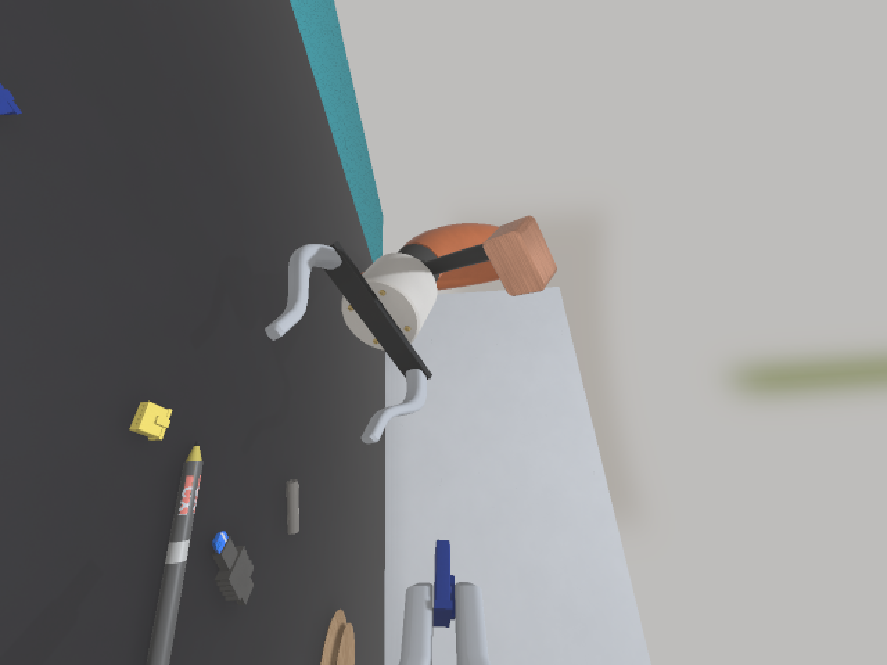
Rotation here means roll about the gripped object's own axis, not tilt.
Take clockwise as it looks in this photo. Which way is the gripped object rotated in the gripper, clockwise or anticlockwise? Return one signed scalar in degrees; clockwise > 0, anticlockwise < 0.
+4
